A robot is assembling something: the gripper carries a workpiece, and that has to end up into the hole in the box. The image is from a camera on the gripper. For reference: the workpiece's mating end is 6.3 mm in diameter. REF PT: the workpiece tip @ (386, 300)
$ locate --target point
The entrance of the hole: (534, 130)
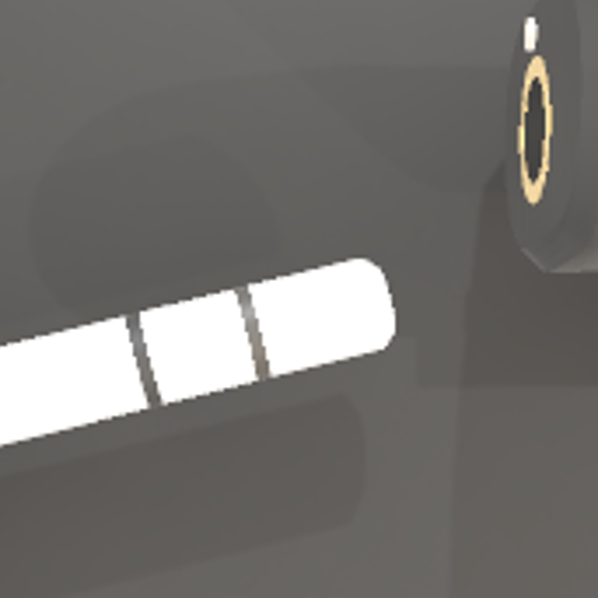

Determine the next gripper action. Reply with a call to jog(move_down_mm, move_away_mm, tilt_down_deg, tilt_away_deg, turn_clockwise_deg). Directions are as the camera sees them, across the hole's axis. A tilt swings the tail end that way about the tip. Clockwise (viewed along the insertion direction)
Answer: jog(-11.2, -3.3, -13, 2, 0)
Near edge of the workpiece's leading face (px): (391, 301)
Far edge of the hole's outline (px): (524, 133)
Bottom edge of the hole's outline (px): (533, 184)
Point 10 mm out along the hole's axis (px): (383, 129)
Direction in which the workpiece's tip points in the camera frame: [0.96, -0.25, 0.09]
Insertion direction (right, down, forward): [0.99, -0.02, 0.11]
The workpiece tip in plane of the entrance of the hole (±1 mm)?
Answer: No
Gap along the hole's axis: 9 mm
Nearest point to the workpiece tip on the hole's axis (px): (392, 129)
